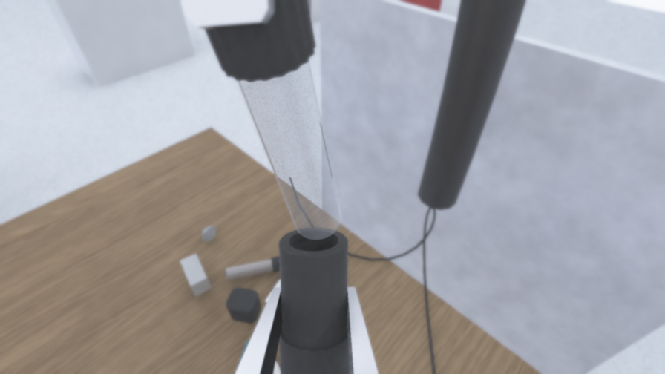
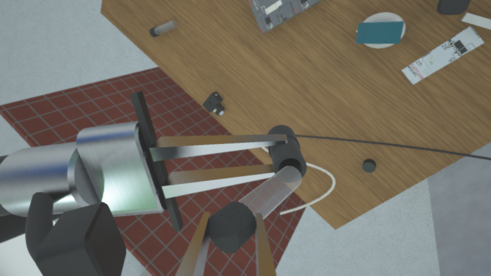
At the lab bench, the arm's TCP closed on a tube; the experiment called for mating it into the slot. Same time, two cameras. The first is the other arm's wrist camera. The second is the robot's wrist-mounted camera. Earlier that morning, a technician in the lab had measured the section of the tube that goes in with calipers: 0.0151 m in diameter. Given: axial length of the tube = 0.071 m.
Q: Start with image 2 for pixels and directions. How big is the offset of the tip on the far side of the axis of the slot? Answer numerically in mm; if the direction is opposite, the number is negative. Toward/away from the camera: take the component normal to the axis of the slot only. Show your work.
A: Image 2: tip at (291, 176), slot at (290, 168)
Image 1: tip at (318, 221), slot at (313, 240)
Let g be the gap along the axis, d the offset away from image 2's camera, and s the offset to the right in image 2
s ≈ -0.5 mm
In image 2 it looks 4.8 mm out along the axis: 0.5 g + 0.87 d = 4.8
In image 1 it looks 6.0 mm out along the axis: 0.91 g + 0.04 d + 0.41 s = 6.0
Solving: g = 6.7 mm, d = 1.6 mm
So: 1.6

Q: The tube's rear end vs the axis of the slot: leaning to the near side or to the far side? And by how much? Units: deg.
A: near side, 16°

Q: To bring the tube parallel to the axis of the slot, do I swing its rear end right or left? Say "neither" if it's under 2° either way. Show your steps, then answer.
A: Tip at (291, 176)
50 mm back along its center line: (248, 212)
If it were straight, that would be at (308, 229)
The difference has a component of 52.4 px left
At about 2.02 px/mm, that's 52.4 / 2.02 = 25.9 mm
Its rear end leans asin(25.9 / 50) = 31° that way, so its tip points right
So: right

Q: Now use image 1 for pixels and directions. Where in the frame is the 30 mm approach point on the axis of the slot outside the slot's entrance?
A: (312, 148)

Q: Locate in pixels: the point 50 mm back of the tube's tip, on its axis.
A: (277, 85)

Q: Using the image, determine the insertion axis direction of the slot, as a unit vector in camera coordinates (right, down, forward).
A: [0.00, 0.96, 0.27]

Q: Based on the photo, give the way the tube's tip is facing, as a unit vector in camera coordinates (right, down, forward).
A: [0.14, 0.65, 0.75]

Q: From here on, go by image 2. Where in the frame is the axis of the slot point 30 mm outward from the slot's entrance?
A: (298, 193)

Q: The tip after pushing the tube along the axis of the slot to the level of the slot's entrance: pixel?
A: (290, 171)

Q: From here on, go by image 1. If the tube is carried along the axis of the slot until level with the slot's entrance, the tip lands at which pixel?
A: (319, 240)
